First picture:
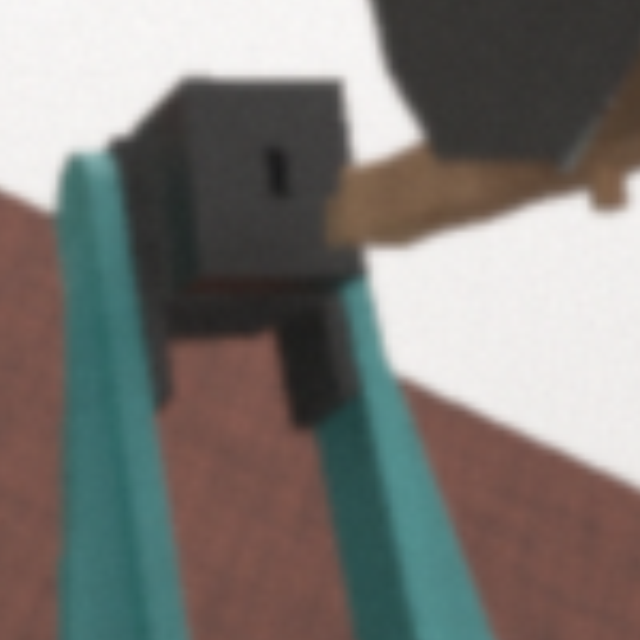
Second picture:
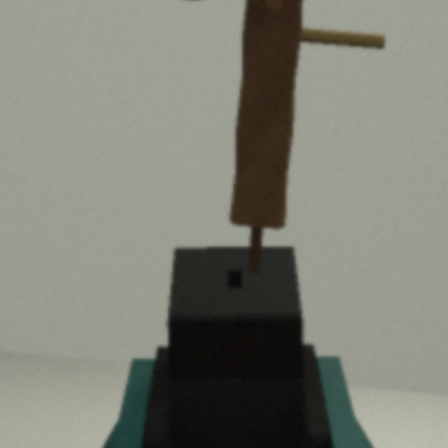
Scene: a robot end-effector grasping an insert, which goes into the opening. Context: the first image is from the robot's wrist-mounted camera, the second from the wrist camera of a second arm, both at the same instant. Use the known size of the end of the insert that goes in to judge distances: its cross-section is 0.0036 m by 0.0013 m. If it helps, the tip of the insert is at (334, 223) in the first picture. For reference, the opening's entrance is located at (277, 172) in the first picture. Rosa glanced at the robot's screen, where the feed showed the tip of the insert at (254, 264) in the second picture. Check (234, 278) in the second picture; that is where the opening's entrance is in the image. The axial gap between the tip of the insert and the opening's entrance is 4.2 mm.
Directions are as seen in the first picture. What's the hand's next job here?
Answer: Swing the insert's rear end 4.7 degrees to the left and 5.4 degrees toward the top of the picture, pivoting on its tip. Twist it 3.8 degrees anticlockwise, as seen from its rear end. Shift the insert 2.4 mm to the left and 5.2 mm toward the top of the picture. Then slide it straight in.
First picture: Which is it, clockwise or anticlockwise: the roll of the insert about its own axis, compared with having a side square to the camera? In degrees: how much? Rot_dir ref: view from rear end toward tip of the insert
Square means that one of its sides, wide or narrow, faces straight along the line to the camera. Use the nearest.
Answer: Unclear from this view: probably between 27.0 degrees clockwise and 7.0 degrees anticlockwise. I'd look again from closer, or from another side.
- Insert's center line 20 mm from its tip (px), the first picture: (496, 165)
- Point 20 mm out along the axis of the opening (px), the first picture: (398, 78)
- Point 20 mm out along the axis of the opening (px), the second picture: (232, 100)
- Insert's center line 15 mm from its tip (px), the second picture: (264, 130)
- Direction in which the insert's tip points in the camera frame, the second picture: [-0.06, 0.96, 0.26]
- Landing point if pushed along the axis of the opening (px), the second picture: (254, 302)
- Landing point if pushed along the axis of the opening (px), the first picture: (310, 239)
